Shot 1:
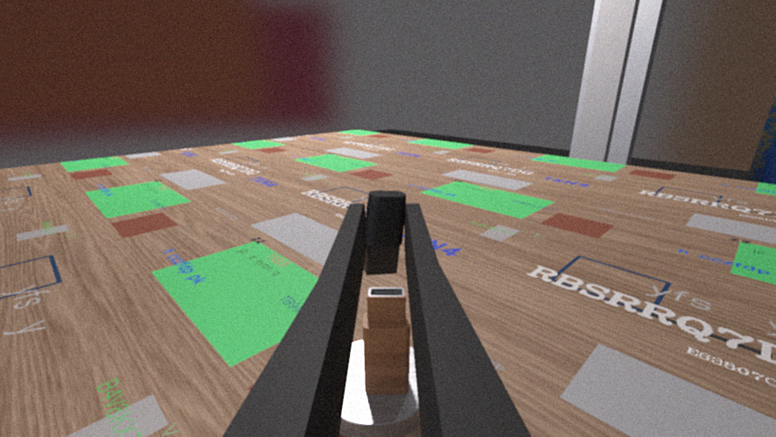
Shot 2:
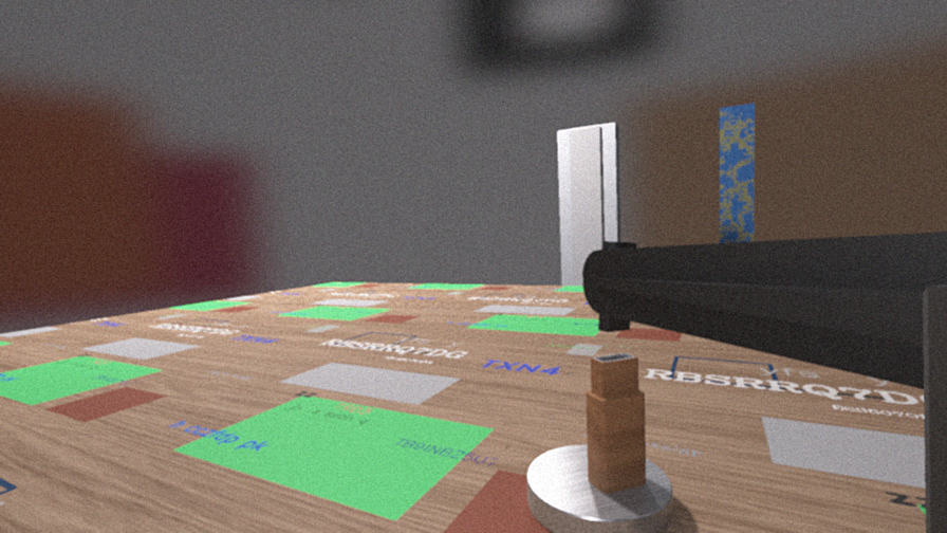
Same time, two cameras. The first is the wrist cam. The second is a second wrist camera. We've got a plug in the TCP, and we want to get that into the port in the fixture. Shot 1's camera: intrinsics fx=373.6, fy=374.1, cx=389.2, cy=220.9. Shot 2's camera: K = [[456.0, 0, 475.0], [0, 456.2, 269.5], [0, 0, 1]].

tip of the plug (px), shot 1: [380, 271]
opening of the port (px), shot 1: [386, 292]
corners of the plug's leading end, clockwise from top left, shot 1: [363, 270], [393, 268], [397, 273], [366, 275]
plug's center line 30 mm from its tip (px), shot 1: [387, 196]
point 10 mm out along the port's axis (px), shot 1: [386, 269]
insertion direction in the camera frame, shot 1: [0.00, 0.94, 0.35]
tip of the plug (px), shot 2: [614, 330]
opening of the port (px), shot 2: [614, 357]
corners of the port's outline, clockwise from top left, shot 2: [595, 357], [624, 353], [633, 357], [603, 361]
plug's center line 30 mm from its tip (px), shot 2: [619, 245]
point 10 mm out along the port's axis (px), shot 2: [613, 330]
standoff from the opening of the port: 11 mm
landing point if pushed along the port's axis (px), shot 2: [614, 360]
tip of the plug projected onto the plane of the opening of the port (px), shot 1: [380, 297]
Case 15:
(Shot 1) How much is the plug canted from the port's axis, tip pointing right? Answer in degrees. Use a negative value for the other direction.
-5.3
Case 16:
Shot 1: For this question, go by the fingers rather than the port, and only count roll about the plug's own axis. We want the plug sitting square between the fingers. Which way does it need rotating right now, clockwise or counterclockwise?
It needs rotating clockwise, by 17.0°.
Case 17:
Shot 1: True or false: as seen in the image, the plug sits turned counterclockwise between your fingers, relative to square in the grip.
True
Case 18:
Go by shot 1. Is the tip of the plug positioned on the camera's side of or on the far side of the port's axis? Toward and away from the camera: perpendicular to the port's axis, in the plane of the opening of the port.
camera's side
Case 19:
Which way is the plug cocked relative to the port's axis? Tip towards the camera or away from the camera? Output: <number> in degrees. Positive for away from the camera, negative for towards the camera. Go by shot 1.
0.2
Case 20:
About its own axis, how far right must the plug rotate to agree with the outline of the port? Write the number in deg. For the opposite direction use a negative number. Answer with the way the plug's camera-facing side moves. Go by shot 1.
-17.0
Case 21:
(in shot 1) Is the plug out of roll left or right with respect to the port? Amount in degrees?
right, 17.0°
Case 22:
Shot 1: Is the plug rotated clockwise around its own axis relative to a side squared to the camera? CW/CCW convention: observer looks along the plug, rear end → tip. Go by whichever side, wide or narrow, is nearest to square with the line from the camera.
no
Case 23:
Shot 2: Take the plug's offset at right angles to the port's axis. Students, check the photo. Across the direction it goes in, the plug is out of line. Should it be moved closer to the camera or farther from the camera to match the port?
Farther
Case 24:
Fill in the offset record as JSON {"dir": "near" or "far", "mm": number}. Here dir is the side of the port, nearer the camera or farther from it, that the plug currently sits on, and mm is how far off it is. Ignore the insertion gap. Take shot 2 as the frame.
{"dir": "near", "mm": 4}
